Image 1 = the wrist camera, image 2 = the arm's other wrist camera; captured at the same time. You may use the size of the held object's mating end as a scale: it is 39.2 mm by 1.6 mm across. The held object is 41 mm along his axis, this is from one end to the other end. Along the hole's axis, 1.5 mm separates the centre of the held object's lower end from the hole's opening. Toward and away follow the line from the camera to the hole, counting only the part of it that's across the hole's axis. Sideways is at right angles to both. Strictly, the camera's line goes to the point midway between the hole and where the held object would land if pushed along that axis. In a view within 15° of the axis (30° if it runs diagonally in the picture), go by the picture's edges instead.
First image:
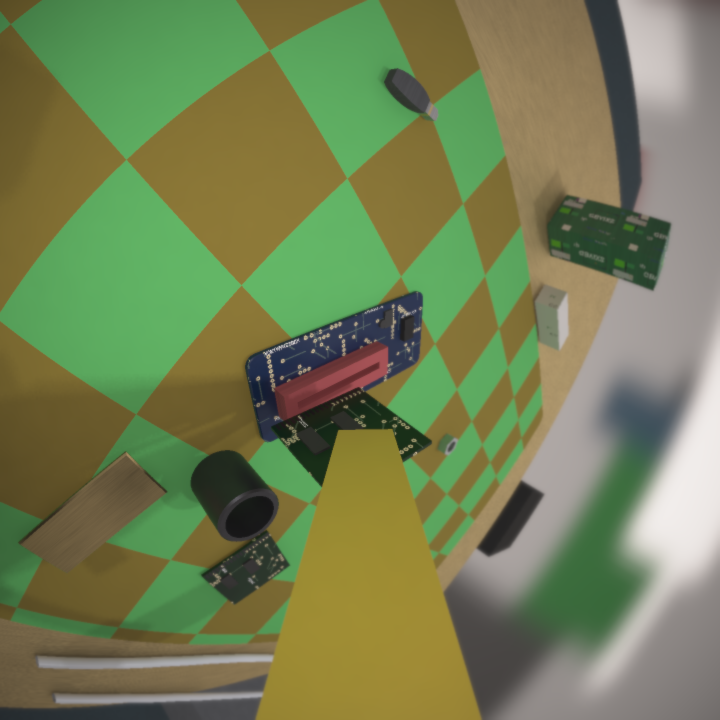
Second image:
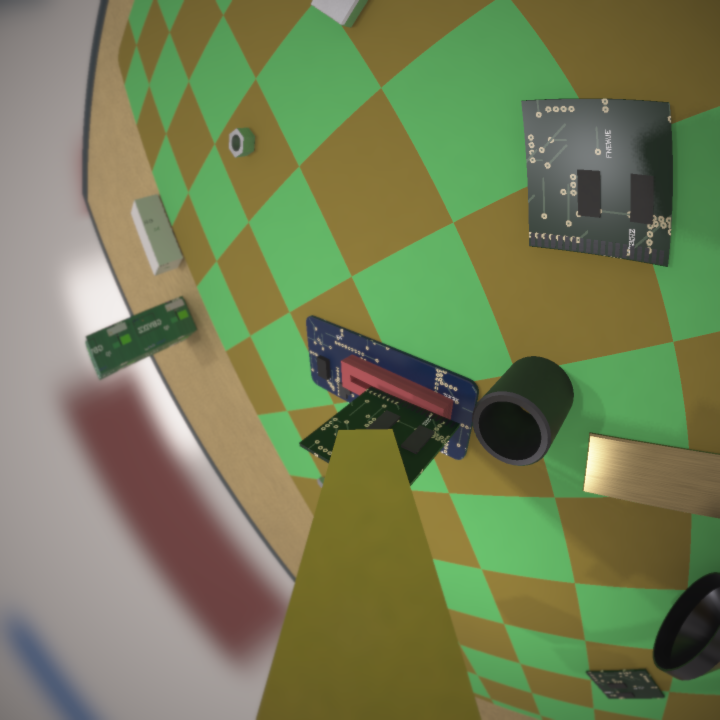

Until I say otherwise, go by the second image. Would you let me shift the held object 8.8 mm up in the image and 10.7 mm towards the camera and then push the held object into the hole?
Not yet. That move goes the wrong way. Tilt the held object's back end 3° up in the image and 2° away from the camera, pivoting on its leading end. Move the held object 8.8 mm up in the image and 10.7 mm away from the camera. Then slide it straight in.
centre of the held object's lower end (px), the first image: (316, 407)
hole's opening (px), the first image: (341, 384)
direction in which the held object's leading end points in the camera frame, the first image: [-0.61, -0.40, 0.68]
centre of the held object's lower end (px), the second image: (413, 405)
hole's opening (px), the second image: (387, 396)
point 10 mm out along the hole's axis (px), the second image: (371, 408)
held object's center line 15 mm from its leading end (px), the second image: (391, 427)
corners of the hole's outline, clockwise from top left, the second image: (350, 374), (430, 414), (430, 421), (350, 381)
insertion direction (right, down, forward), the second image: [0.67, -0.40, 0.63]
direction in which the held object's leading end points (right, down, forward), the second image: [0.61, -0.43, 0.67]
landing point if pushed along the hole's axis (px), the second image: (415, 403)
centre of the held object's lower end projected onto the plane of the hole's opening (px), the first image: (314, 405)
